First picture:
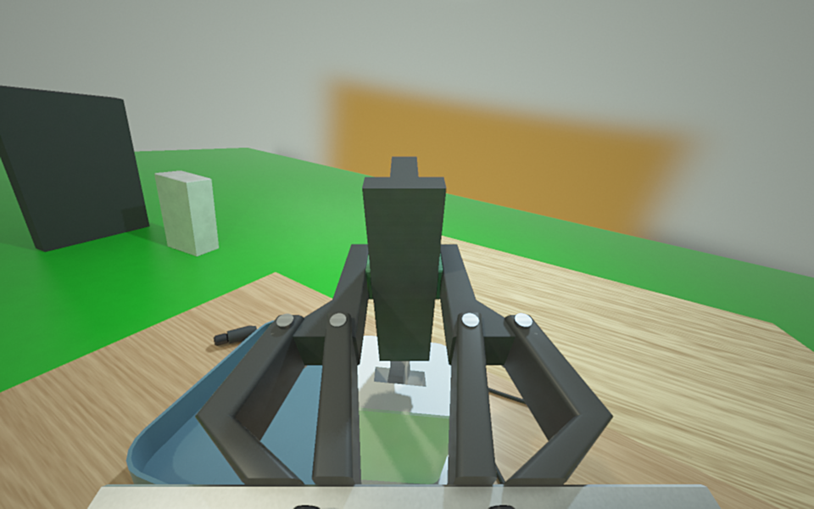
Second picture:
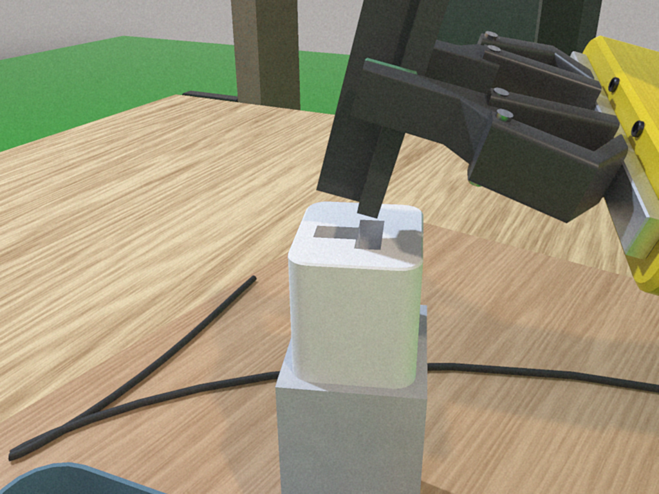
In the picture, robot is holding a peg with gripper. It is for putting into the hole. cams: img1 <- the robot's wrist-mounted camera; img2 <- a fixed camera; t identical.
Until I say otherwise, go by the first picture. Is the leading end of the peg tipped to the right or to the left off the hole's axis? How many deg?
right, 7 degrees
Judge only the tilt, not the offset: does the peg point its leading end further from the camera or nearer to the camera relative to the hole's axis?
further
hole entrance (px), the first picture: (400, 364)
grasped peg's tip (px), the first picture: (404, 339)
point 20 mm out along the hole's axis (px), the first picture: (406, 333)
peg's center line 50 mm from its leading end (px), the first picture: (404, 263)
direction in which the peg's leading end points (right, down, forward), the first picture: [0.00, 0.78, 0.63]
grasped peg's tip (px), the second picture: (349, 192)
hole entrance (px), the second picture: (348, 233)
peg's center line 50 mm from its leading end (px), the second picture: (386, 63)
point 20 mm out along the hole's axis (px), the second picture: (348, 183)
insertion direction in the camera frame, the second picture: [0.01, 0.89, 0.45]
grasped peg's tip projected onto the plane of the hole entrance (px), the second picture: (348, 233)
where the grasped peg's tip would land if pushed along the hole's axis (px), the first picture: (399, 364)
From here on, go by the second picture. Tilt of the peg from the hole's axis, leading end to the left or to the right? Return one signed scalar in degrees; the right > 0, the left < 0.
-13
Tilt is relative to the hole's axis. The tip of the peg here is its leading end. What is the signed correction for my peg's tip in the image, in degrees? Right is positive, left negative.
13°
